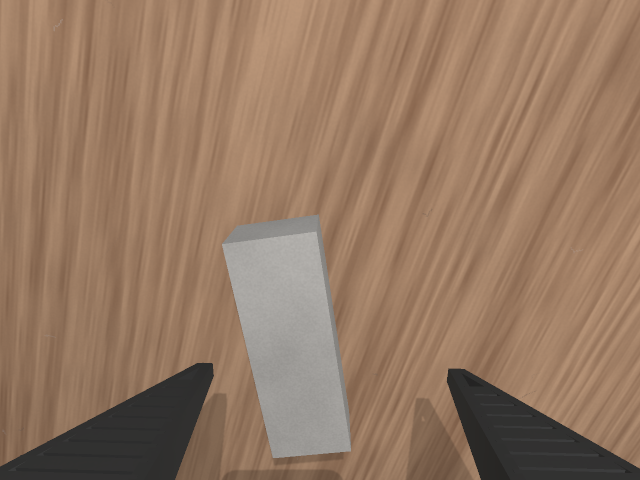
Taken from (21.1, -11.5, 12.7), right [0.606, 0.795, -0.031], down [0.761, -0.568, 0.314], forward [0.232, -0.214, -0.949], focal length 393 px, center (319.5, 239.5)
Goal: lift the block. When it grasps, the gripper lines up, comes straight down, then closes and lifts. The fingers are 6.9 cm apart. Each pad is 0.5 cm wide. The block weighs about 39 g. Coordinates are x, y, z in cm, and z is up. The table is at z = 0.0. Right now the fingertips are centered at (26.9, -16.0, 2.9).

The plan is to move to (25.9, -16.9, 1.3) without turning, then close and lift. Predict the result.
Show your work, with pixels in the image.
Open fingertips: (186, 332) and (393, 336)
Their height above the table: 1.3 cm
Way in: clear.
The fingers overlap it by 0.6 cm from their tips.
Width at the pads: 2.8 cm
Once gripped, the pads press on it about 10° from head-on.
Weight: about 39 g
Center of mass: (295, 340), 0.5 cm horizontally from the middle of where it's gripped
The pads can hold that.
Answer: It's held firmly, and lifts cleanly.
